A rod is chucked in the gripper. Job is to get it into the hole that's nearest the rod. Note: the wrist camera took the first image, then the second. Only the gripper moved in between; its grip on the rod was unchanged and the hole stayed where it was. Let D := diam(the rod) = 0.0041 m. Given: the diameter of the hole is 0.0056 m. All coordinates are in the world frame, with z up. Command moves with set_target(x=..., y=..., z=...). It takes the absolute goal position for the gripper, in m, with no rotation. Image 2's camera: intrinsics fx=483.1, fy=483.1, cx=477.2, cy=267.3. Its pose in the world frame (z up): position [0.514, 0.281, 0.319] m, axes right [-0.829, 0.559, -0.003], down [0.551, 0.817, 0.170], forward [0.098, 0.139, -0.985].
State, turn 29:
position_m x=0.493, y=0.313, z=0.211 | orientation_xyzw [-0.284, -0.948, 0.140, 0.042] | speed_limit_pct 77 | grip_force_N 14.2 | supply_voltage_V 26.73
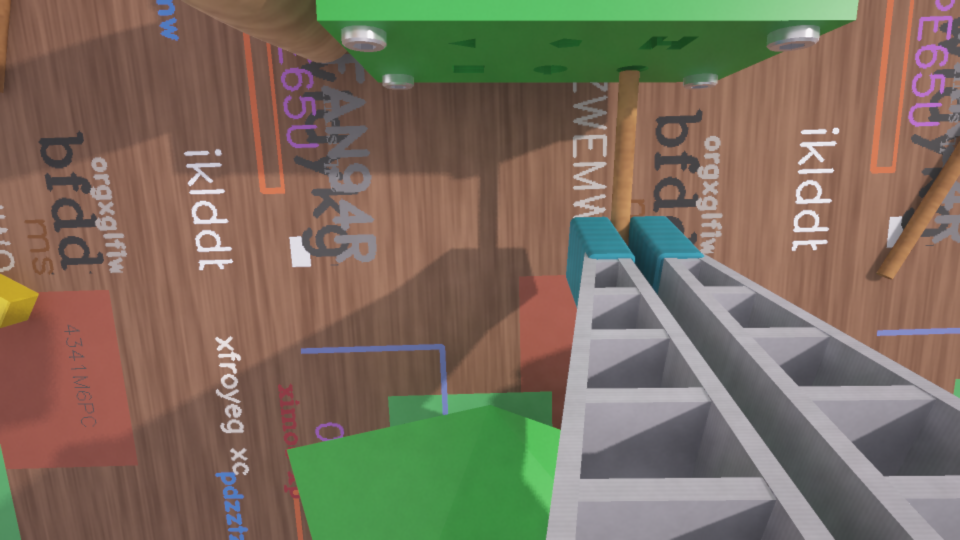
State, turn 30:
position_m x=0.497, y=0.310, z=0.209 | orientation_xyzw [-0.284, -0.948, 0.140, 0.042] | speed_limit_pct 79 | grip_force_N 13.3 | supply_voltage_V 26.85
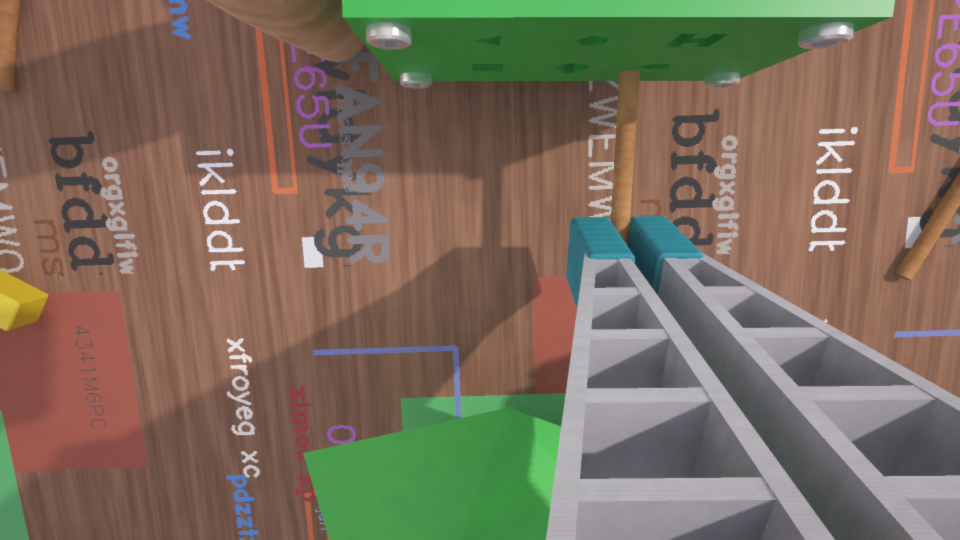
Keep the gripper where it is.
set_target(x=0.497, y=0.310, z=0.209)
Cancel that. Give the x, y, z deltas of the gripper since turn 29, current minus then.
x=0.004, y=-0.003, z=-0.002
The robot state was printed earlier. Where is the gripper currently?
x=0.497, y=0.310, z=0.209
